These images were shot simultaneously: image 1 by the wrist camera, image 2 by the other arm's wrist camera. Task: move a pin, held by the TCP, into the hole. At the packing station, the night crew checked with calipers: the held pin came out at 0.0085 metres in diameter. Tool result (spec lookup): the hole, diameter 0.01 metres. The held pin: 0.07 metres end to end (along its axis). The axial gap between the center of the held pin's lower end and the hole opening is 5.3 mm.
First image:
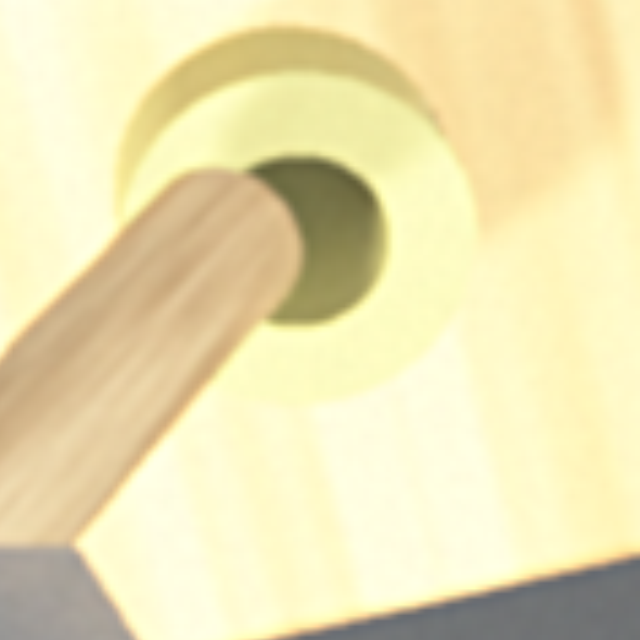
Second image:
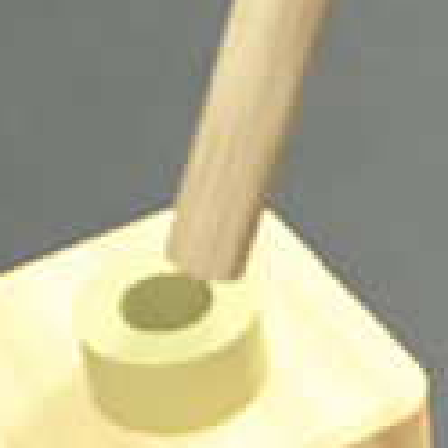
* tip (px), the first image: (223, 240)
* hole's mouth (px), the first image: (297, 242)
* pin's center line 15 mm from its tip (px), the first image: (111, 364)
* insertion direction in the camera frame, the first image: [0.09, -0.27, 0.96]
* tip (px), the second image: (204, 261)
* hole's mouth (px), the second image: (165, 301)
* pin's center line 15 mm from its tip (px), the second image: (245, 125)
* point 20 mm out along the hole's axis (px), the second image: (133, 137)
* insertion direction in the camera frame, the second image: [0.01, 0.73, 0.69]
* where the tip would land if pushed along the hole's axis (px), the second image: (211, 303)
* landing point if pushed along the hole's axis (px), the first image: (216, 209)

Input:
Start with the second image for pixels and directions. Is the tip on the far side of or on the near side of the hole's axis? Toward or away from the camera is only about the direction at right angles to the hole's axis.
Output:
near side

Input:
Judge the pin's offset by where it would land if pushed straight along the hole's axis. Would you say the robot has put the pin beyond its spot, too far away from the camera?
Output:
No

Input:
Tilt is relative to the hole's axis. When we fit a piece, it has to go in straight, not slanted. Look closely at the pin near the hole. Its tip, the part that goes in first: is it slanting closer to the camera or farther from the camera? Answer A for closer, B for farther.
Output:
A

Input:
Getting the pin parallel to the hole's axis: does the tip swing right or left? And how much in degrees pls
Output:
right, 23.9°

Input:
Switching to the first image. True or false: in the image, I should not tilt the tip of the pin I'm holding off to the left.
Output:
False

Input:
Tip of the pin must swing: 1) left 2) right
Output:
1
